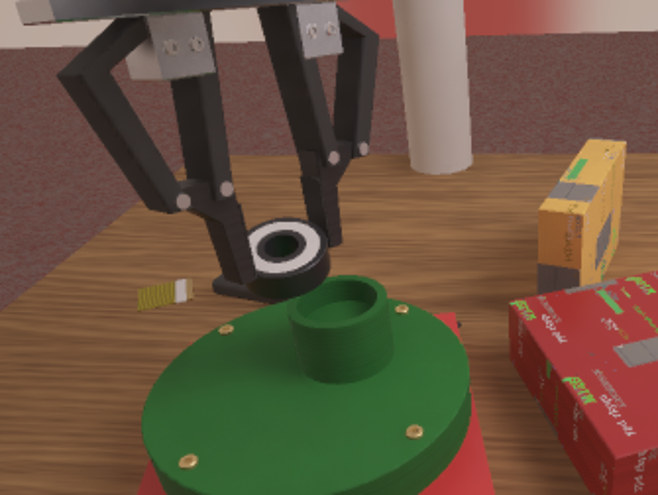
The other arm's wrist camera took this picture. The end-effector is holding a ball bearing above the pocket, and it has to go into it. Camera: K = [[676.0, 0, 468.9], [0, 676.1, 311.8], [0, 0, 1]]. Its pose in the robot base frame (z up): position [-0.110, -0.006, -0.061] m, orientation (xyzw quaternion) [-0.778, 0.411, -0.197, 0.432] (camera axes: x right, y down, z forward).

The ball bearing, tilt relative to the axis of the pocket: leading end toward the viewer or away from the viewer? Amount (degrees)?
away, 15°
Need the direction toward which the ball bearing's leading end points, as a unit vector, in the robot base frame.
[0.17, 0.19, -0.97]
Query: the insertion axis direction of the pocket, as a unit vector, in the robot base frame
[0.00, 0.00, -1.00]
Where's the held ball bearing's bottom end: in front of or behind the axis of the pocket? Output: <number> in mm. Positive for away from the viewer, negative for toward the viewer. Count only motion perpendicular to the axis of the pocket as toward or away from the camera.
-12.5
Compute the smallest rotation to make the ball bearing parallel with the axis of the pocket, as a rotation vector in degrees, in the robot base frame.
[-11, 10, 0]
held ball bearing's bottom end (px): (286, 267)
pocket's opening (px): (337, 300)
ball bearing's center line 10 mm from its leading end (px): (281, 247)
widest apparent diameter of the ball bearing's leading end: 90 px
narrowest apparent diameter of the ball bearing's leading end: 59 px
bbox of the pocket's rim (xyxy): [296, 279, 377, 322]
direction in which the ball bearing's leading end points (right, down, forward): [-0.01, 0.67, 0.74]
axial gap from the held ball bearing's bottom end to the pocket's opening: 25.3 mm
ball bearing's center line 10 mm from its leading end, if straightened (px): (281, 243)
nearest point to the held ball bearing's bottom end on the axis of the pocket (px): (327, 245)
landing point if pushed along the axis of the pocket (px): (299, 323)
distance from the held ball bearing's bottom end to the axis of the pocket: 20.6 mm
